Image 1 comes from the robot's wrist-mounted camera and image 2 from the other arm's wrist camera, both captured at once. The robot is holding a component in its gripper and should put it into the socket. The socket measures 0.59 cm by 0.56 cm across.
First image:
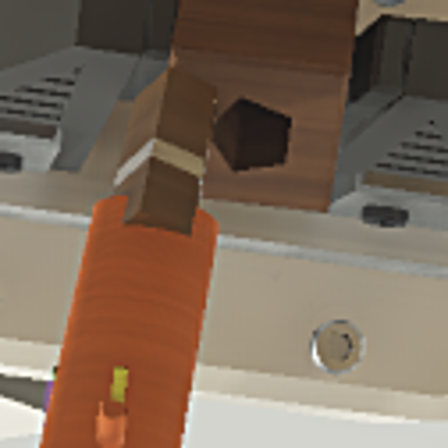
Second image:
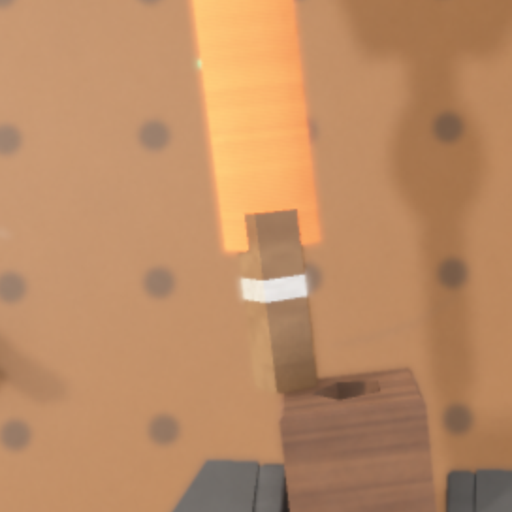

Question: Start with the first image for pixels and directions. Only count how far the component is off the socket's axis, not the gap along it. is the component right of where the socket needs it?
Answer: no

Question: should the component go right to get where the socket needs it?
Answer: yes

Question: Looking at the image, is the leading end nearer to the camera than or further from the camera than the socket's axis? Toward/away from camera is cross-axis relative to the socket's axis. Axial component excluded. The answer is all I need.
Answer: Nearer

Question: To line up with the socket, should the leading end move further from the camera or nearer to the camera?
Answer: Further
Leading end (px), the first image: (179, 103)
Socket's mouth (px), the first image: (251, 136)
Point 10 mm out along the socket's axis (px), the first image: (235, 232)
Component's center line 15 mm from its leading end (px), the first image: (149, 250)
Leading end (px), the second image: (289, 384)
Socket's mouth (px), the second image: (349, 389)
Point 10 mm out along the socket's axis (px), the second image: (336, 271)
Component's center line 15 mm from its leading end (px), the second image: (268, 209)
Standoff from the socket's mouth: 0 mm
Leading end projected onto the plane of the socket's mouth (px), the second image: (290, 389)
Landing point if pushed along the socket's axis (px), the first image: (180, 99)
